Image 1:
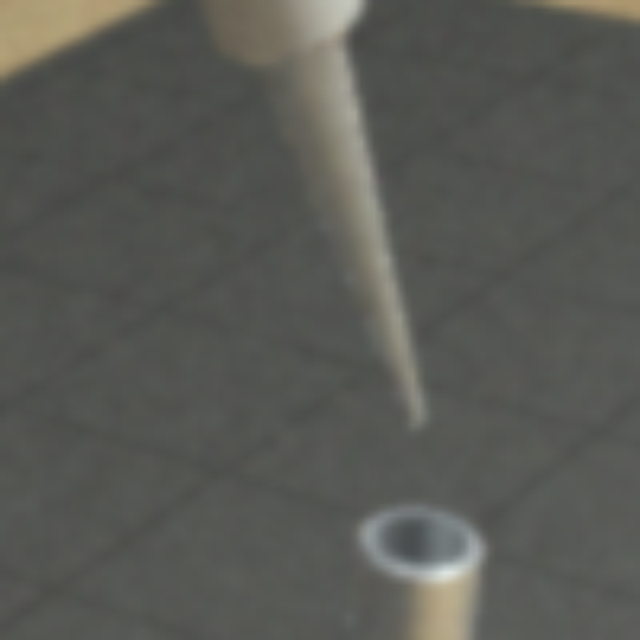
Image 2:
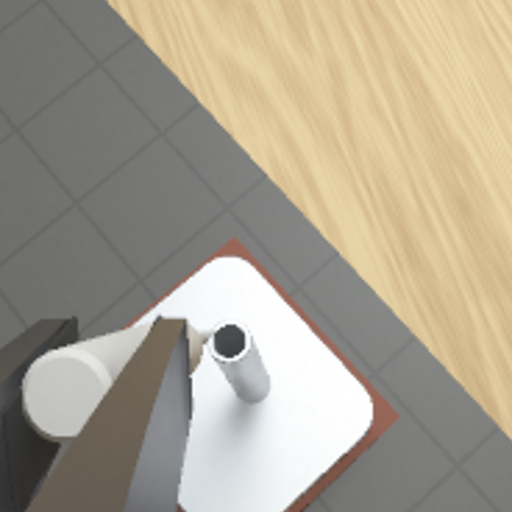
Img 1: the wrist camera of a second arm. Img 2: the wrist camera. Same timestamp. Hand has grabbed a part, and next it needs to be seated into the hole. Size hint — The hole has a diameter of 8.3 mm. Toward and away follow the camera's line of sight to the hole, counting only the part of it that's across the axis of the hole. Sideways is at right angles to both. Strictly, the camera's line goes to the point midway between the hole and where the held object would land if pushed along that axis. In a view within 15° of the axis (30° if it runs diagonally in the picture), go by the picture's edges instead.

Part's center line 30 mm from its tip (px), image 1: (321, 124)
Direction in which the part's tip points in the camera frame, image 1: [0.30, 0.80, 0.52]
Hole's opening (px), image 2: (229, 341)
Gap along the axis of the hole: 10 mm
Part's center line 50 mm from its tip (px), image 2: (156, 355)
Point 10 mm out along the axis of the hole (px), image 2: (223, 329)
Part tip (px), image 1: (417, 421)
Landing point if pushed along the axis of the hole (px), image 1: (406, 525)

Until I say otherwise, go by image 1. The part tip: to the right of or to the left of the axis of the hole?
Left

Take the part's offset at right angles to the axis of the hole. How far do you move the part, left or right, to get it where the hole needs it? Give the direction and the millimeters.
1 mm right
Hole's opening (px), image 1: (420, 540)

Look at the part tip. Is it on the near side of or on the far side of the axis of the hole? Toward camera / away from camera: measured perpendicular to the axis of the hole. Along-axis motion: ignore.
Far side

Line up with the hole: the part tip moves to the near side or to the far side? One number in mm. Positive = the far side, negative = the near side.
-2
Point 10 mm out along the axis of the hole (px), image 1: (430, 440)
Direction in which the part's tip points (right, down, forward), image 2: [0.03, 0.05, 1.00]

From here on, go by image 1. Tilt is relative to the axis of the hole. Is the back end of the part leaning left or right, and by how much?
Left, 20°

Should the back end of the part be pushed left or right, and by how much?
Right, 20°
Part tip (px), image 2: (212, 331)

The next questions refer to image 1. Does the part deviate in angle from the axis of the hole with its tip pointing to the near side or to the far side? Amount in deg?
Far side, 6°

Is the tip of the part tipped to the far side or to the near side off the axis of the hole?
Far side
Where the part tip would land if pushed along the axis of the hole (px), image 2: (219, 343)
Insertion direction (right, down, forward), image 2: [0.01, 0.39, 0.92]
